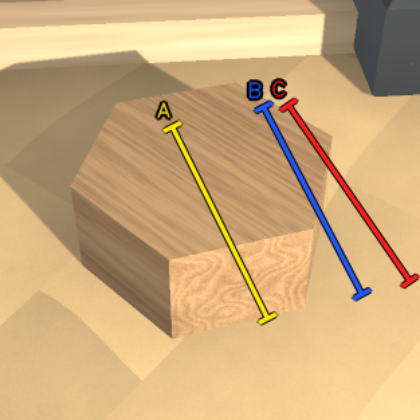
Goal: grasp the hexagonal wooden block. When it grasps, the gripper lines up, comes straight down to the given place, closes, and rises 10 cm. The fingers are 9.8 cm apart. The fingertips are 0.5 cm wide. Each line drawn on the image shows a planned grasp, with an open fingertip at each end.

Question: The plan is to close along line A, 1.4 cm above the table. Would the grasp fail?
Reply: No
